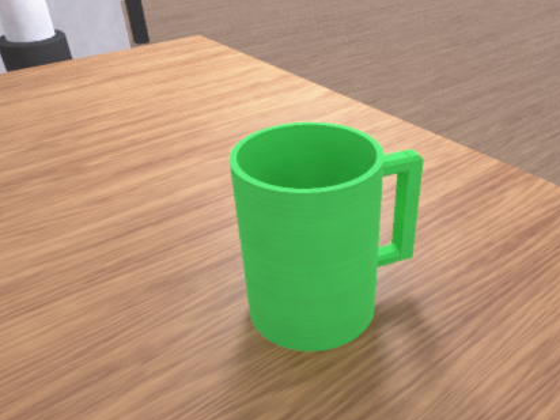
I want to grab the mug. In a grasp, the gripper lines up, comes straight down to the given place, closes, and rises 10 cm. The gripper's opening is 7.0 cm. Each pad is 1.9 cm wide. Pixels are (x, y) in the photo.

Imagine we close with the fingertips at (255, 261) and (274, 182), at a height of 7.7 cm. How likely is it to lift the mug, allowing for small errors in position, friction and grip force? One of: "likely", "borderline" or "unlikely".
borderline
